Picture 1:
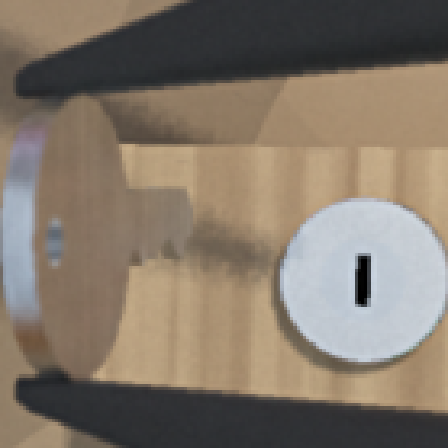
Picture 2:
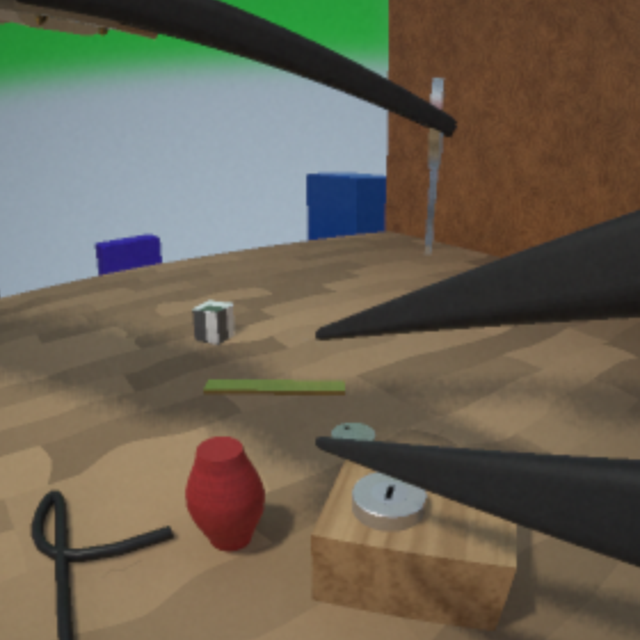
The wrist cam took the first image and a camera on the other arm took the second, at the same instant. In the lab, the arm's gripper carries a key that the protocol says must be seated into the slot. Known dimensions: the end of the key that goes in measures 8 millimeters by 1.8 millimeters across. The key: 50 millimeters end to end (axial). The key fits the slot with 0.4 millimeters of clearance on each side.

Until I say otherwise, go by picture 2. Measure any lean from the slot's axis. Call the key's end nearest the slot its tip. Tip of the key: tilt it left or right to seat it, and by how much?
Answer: Right by 2°
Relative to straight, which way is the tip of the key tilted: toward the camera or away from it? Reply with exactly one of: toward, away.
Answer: toward
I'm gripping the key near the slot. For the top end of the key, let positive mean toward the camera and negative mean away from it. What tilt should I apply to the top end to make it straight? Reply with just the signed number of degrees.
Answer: 3
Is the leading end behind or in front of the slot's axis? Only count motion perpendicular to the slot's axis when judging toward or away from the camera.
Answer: In front
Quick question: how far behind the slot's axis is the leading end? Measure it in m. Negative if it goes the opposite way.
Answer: -0.0094
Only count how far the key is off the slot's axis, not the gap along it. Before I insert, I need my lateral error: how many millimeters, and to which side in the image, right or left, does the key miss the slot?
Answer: 6.3 mm, right
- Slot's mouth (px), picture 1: [362, 280]
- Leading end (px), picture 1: [185, 221]
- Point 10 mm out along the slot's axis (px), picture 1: [353, 282]
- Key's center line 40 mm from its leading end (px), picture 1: [59, 238]
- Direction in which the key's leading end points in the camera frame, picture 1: [0.37, -0.05, 0.93]
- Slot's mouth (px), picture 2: [389, 492]
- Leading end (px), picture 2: [427, 254]
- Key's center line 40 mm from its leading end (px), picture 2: [437, 113]
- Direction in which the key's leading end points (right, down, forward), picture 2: [-0.04, 0.91, 0.41]
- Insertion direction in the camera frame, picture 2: [0.00, 0.90, 0.44]
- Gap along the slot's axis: 0.0900 m
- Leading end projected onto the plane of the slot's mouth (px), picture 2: [405, 509]
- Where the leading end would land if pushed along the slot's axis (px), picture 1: [321, 226]
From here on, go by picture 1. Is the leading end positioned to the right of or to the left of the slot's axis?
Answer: Left
